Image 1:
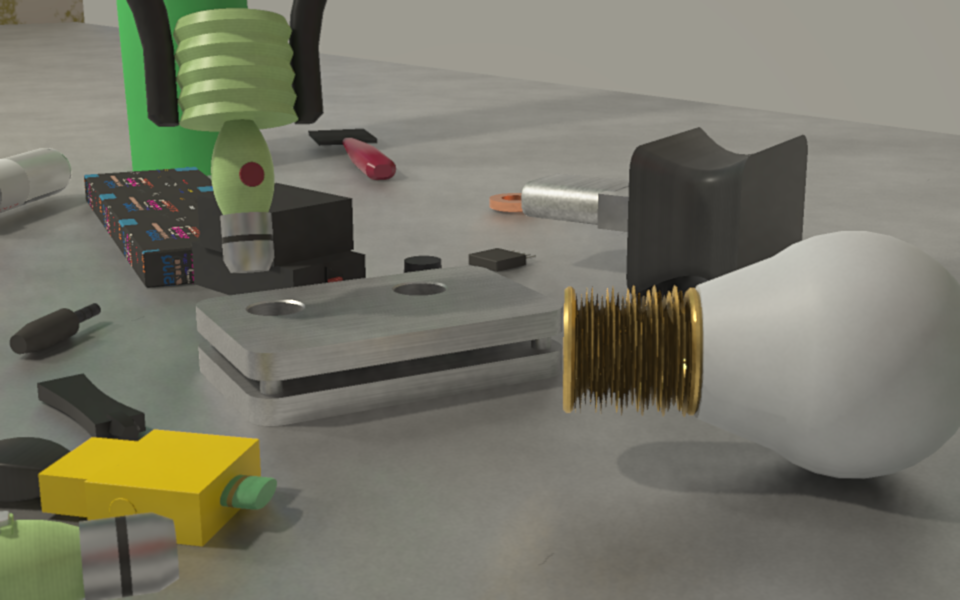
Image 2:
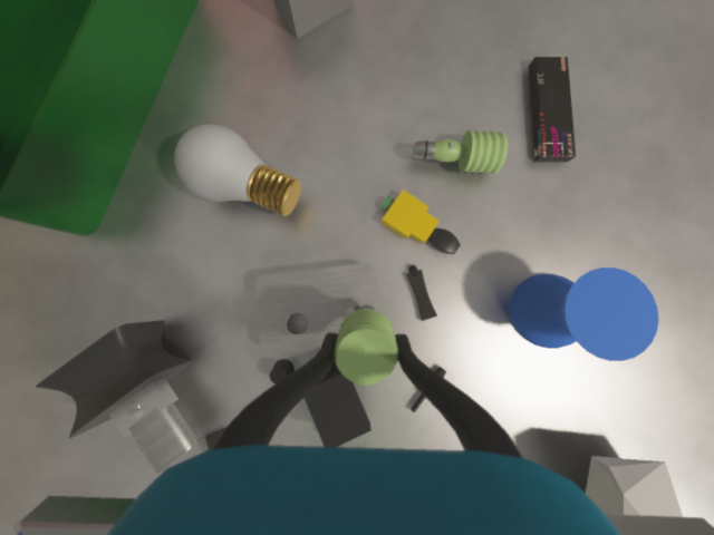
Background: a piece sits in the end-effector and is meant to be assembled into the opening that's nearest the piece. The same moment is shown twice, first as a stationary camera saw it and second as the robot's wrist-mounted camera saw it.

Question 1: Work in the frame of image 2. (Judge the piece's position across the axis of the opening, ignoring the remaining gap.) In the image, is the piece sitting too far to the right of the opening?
Yes
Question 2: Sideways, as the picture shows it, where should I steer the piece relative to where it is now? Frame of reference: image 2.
Further left
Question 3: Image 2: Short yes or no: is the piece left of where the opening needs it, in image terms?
No
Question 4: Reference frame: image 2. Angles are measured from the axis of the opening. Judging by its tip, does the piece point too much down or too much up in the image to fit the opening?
up
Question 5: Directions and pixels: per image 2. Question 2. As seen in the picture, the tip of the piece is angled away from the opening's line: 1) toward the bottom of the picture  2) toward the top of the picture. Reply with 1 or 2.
2
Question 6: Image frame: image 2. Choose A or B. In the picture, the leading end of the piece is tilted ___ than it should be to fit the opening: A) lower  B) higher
B
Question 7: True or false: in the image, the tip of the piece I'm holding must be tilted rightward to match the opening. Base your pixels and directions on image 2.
False
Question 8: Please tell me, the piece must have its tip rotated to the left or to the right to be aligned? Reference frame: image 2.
To the left.
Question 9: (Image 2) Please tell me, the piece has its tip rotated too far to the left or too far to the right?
Too far to the right.
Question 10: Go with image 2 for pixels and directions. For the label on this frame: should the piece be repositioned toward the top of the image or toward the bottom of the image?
Bottom
